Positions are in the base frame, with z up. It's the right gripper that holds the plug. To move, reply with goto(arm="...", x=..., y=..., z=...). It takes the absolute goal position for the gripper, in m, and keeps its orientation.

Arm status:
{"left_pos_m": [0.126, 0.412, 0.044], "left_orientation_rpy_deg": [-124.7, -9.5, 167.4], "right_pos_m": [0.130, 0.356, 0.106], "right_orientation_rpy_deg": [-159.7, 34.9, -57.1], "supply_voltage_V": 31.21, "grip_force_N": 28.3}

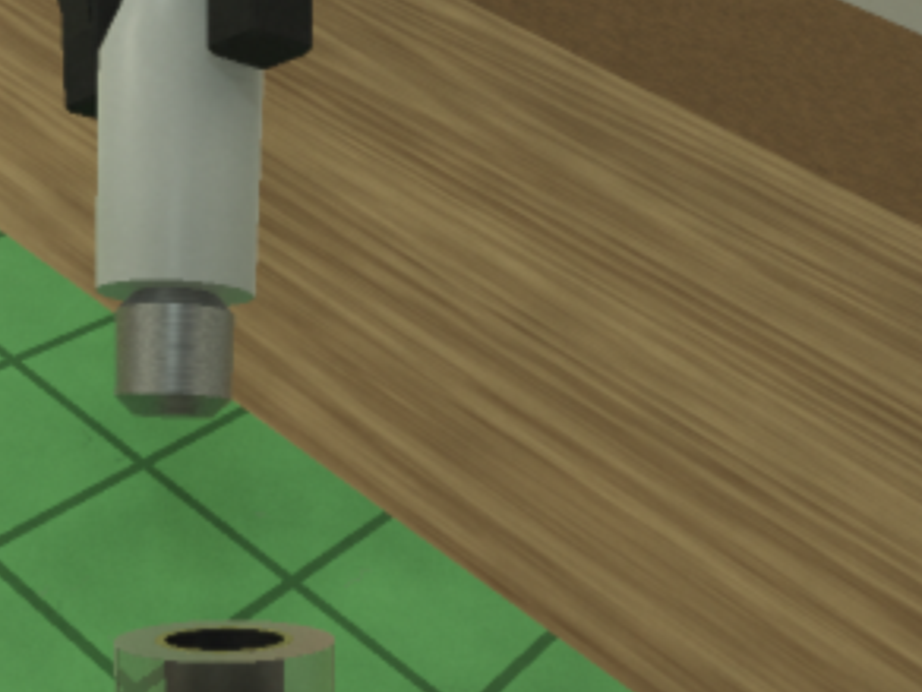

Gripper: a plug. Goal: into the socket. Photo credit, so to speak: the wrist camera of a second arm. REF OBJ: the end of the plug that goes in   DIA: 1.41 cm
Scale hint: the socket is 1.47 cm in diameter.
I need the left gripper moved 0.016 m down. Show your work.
Now at [0.126, 0.412, 0.044]
Move by [0.000, 0.000, -0.016]
x: 0.126 + 0.000 = 0.126
y: 0.412 + 0.000 = 0.412
z: 0.044 - 0.016 = 0.028
So: goto(arm="left", x=0.126, y=0.412, z=0.028)
